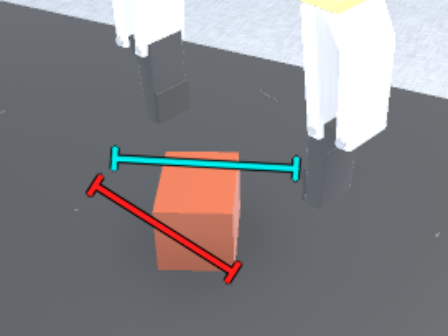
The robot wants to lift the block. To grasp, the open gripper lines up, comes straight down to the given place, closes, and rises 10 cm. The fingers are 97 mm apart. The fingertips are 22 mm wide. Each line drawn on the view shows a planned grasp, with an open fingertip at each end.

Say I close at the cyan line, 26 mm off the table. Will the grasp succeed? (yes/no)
yes
